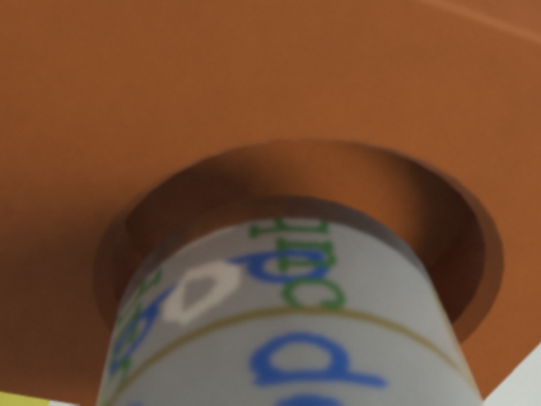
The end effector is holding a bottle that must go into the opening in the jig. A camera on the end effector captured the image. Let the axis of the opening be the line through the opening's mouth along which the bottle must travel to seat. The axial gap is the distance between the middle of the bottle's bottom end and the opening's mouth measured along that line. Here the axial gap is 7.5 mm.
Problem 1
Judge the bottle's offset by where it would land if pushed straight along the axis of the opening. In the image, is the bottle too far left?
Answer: Yes

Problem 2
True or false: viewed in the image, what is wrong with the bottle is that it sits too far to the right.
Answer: False

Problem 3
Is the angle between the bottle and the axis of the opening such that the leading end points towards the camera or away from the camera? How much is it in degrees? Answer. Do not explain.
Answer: 21 degrees away

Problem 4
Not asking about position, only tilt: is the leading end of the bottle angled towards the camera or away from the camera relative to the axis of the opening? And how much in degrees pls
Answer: 21 degrees away

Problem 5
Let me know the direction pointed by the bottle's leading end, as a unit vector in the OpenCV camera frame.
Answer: [-0.10, -0.31, 0.94]

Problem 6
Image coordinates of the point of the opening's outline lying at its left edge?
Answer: (110, 299)

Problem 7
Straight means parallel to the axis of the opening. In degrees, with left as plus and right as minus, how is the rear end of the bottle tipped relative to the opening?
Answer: -2°

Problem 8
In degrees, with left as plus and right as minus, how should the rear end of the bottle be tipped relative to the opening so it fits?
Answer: +2°

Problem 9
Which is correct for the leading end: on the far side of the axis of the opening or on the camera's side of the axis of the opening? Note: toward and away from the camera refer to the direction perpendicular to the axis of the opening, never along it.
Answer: camera's side

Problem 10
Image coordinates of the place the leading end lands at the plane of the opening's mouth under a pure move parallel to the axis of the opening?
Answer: (278, 286)

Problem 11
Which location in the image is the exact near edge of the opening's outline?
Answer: (297, 151)

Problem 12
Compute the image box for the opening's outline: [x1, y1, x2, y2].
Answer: [109, 151, 487, 394]

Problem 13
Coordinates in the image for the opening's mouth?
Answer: (301, 289)

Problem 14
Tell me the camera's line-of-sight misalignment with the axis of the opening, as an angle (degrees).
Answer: 52

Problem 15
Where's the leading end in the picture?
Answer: (279, 334)

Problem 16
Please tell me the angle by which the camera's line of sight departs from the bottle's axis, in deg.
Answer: 34

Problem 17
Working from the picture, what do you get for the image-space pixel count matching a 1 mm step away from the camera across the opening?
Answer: 4.8
